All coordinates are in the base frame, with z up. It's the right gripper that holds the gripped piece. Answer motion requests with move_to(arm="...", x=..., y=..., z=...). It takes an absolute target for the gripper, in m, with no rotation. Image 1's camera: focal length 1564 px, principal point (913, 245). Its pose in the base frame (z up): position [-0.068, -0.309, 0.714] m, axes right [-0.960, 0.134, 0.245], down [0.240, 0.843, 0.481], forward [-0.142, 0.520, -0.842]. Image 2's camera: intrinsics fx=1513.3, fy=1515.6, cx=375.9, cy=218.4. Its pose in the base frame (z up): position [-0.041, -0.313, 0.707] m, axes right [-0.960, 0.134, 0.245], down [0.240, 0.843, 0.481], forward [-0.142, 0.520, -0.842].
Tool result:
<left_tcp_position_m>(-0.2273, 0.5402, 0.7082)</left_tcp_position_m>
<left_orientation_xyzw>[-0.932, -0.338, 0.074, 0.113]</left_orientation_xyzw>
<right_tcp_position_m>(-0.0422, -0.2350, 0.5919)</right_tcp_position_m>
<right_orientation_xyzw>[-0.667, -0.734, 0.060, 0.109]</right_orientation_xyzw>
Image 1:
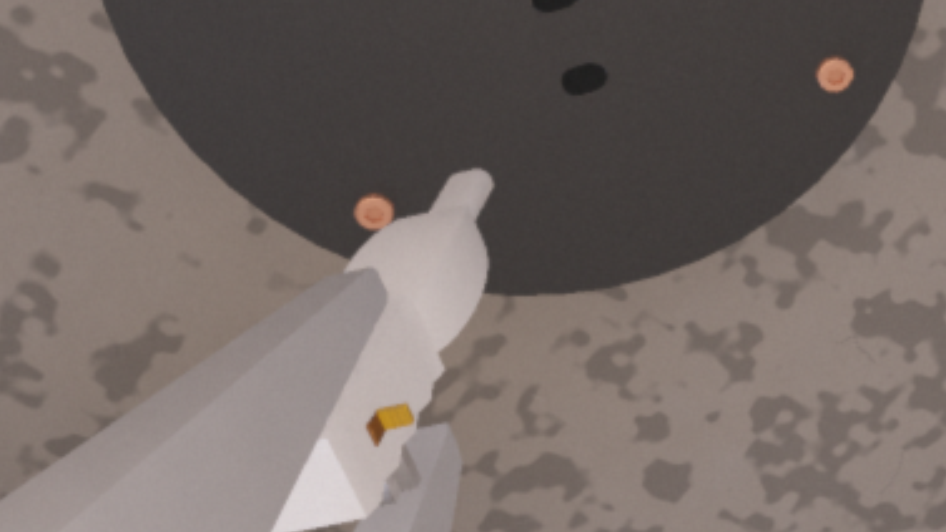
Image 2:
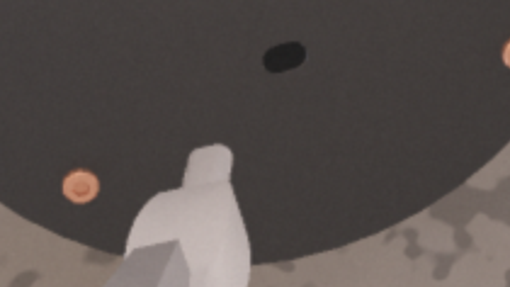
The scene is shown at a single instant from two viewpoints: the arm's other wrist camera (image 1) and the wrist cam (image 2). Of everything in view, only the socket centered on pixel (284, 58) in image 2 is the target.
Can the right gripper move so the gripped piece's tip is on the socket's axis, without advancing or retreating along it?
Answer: move_to(arm="right", x=-0.0553, y=-0.2321, z=0.5919)
